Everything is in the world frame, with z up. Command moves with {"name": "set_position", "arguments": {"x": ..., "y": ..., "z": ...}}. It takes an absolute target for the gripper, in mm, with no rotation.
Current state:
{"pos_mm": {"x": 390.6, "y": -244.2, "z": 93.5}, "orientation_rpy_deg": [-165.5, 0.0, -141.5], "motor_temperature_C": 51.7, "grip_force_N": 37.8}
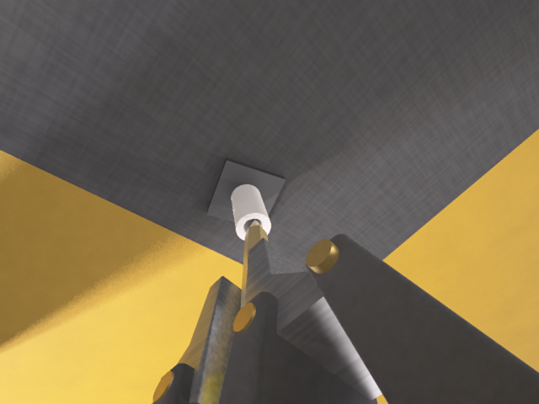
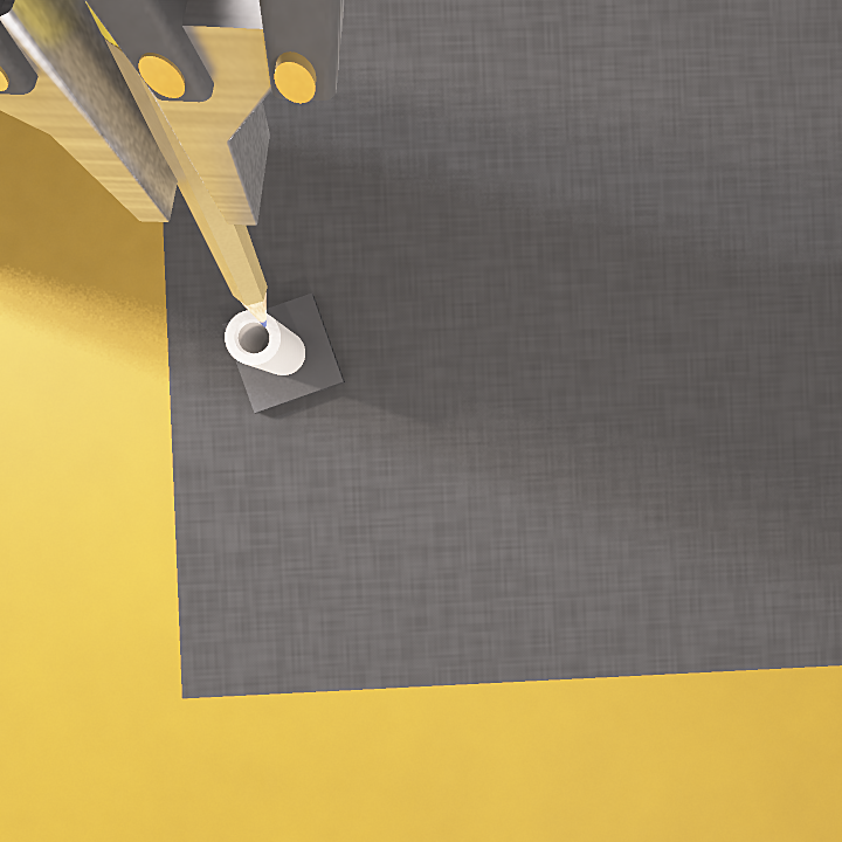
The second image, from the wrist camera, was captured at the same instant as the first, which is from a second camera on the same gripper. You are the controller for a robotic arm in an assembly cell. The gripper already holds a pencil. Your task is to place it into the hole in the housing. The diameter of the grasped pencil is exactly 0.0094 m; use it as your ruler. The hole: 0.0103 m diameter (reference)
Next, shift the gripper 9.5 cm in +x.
{"name": "set_position", "arguments": {"x": 485.6, "y": -244.2, "z": 93.5}}
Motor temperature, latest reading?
51.7 C
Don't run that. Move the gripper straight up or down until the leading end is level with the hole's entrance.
{"name": "set_position", "arguments": {"x": 390.6, "y": -244.2, "z": 91.8}}
